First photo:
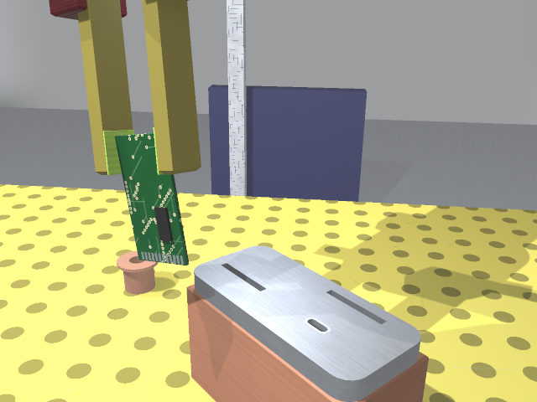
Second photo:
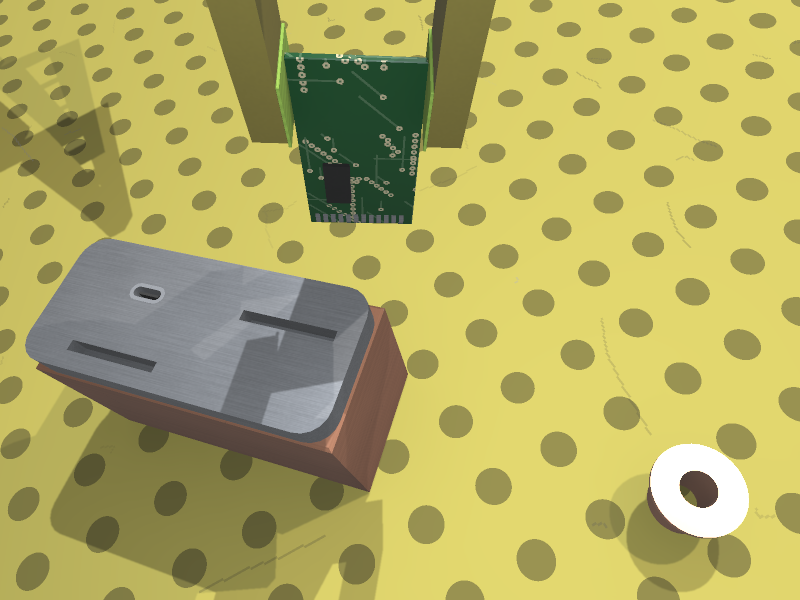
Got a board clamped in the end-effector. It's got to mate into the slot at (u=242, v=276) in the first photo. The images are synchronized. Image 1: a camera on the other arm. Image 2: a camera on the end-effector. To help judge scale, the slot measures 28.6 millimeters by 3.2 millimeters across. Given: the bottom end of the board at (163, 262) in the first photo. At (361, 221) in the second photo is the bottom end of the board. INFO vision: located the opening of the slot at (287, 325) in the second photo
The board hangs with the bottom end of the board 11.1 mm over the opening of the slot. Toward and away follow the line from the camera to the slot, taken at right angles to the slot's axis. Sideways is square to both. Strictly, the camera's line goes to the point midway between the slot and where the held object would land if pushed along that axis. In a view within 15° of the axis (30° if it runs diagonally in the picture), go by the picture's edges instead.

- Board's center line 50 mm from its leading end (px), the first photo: (140, 140)
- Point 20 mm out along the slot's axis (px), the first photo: (242, 234)
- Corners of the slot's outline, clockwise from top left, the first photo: (220, 265), (226, 263), (266, 288), (260, 291)
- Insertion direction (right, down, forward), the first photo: [-0.01, 0.93, 0.36]
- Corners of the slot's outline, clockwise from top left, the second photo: (243, 309), (337, 331), (333, 341), (238, 319)
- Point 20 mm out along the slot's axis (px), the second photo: (260, 287)
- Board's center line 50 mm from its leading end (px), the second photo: (357, 67)
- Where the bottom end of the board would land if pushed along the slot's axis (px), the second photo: (369, 244)
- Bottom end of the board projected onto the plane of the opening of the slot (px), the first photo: (165, 286)

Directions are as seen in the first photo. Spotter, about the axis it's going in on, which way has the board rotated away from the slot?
Counterclockwise

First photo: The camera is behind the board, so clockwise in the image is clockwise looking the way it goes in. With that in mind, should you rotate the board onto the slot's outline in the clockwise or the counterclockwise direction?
Rotate it in the clockwise direction.

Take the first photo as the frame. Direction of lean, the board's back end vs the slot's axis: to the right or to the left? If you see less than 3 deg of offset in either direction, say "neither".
Left

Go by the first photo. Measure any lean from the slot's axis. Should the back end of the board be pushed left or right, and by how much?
Right, 6.6°

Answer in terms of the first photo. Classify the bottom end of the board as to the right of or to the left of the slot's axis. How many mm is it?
Left, 32.6 mm

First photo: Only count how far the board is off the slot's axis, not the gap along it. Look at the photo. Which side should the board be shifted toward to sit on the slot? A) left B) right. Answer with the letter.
B

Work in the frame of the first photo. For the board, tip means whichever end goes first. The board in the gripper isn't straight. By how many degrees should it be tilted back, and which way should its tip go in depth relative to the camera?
9.0°, tip away from the camera

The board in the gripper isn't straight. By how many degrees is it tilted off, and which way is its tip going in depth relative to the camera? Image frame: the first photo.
9.0°, tip toward the camera

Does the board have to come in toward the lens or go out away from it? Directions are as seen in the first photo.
out

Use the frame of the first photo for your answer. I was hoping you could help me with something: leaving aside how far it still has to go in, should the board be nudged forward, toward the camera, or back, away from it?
back

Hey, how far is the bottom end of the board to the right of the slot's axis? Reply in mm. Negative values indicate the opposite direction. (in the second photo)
+30.4

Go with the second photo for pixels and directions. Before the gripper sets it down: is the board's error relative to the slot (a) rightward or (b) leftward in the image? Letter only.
a
